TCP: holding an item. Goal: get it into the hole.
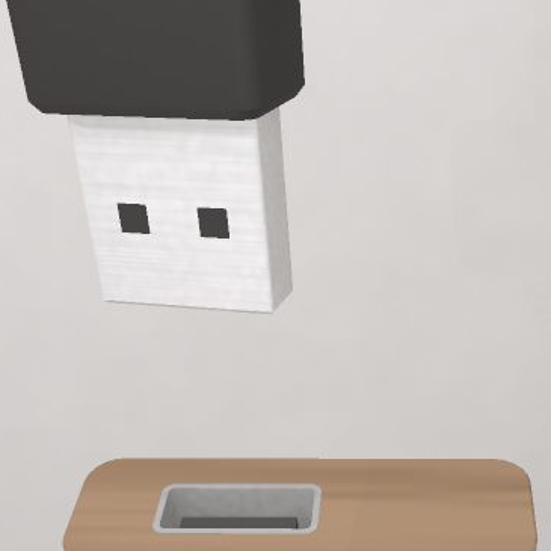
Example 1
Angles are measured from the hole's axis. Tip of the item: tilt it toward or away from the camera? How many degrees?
Away, 11°

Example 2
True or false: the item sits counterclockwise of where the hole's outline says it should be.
False.

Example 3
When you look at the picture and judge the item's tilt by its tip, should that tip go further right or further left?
The tip should go further right.

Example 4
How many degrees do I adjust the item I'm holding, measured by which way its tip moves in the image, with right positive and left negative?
3°

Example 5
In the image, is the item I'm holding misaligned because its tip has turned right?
No
